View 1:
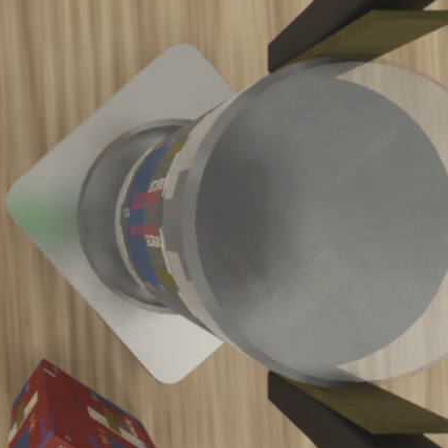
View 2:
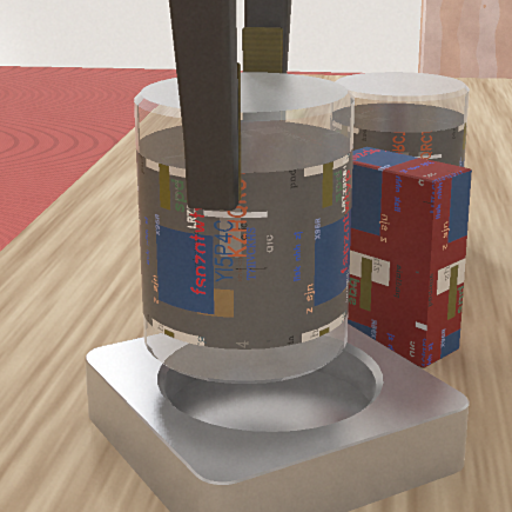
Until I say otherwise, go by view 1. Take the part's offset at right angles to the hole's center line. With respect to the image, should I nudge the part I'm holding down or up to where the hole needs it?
up
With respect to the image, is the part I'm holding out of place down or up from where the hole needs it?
down
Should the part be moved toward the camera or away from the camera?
toward the camera
